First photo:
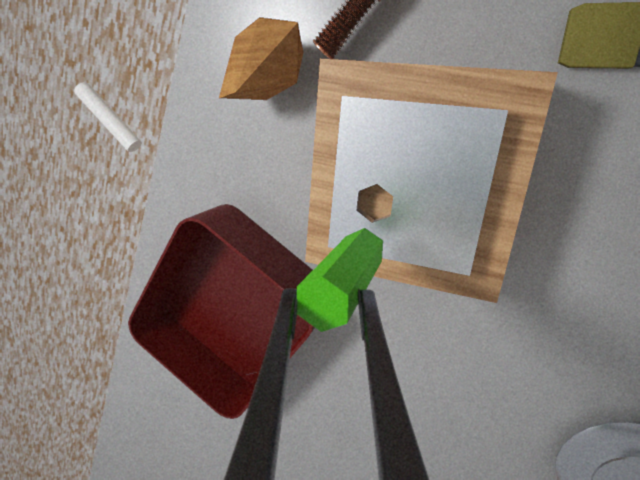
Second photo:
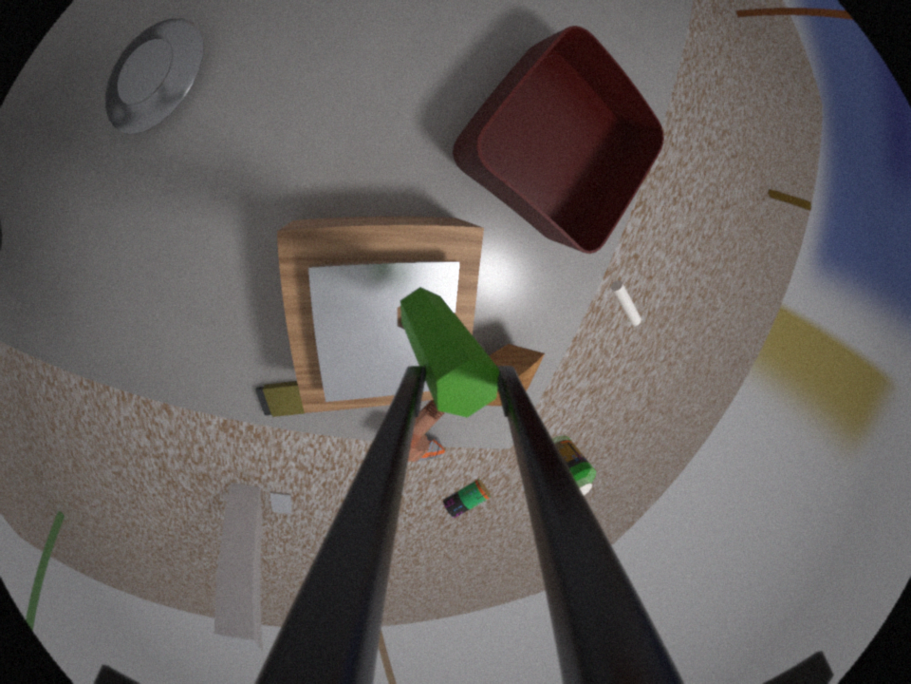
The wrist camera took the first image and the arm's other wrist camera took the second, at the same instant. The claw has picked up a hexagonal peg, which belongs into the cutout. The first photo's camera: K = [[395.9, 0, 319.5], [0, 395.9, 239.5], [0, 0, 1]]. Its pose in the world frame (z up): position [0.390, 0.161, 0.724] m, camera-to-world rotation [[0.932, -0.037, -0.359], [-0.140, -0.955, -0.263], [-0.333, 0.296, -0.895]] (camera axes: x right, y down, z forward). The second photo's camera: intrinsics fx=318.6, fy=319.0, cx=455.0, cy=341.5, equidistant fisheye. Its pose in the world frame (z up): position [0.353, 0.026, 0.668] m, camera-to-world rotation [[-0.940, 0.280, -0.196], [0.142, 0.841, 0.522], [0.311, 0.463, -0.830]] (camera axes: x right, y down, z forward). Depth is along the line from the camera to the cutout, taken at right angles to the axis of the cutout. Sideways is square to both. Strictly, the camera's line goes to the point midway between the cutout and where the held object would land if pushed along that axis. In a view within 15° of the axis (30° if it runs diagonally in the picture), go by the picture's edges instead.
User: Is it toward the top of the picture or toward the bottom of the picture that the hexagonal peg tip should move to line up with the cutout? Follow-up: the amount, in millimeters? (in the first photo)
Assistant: up, 18.4 mm
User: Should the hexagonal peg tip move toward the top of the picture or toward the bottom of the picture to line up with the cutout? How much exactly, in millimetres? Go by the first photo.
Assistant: up, 18.4 mm
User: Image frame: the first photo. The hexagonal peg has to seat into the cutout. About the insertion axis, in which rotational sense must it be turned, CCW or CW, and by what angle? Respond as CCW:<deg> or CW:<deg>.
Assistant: CW:4
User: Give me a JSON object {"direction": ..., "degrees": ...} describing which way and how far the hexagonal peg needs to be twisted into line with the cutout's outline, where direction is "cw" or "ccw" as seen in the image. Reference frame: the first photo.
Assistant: {"direction": "cw", "degrees": 4}
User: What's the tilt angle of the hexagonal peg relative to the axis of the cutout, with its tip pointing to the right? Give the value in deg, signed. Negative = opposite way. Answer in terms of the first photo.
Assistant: 0
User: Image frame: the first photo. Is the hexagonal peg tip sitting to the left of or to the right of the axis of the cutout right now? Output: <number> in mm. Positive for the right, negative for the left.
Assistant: 1.8
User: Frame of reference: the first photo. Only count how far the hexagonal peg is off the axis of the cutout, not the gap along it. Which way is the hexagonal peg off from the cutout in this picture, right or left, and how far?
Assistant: Right, 1.8 mm
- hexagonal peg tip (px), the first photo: (363, 248)
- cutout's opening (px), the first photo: (374, 203)
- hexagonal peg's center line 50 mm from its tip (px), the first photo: (337, 283)
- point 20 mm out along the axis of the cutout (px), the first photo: (367, 211)
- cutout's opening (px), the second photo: (414, 316)
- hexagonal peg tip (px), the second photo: (421, 309)
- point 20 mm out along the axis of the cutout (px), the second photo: (420, 329)
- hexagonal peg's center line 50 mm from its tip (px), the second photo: (449, 357)
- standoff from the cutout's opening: 32.9 mm
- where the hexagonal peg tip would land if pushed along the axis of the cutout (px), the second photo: (409, 289)
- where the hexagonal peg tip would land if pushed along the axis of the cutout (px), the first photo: (375, 232)
